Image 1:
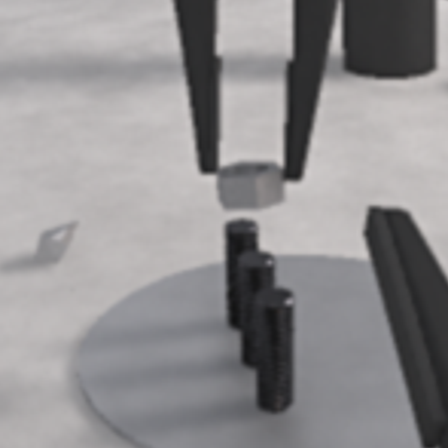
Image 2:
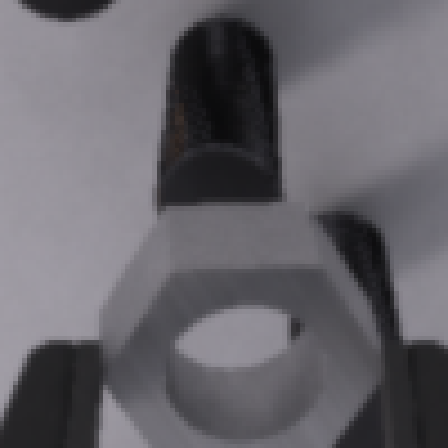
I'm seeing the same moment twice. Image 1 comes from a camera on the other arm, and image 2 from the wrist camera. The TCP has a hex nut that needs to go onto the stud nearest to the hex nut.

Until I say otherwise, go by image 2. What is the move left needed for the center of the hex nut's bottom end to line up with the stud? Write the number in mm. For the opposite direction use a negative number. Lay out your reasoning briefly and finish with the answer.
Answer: Leading end at (234, 305), stud at (218, 206)
Gap along the axis ≈ 18.7 mm
Pushed straight on, it lands at (235, 210)
Its miss has a component of 16.5 px right
Scale that way ≈ 10.98 px/mm
Offset = 16.5 / 10.98 = 1.5 mm
Final answer: 1.5
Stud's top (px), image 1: (256, 257)
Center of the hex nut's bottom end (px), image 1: (251, 201)
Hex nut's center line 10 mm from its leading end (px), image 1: (248, 169)
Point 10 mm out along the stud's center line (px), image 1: (256, 228)
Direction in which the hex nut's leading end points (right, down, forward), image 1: [0.12, 0.97, 0.23]
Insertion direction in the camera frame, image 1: [0.08, 0.94, 0.34]
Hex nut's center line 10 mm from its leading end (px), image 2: (245, 374)
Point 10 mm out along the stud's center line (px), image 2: (217, 254)
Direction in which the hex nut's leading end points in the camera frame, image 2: [-0.09, -0.51, 0.85]
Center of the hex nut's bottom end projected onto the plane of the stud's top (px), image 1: (252, 256)
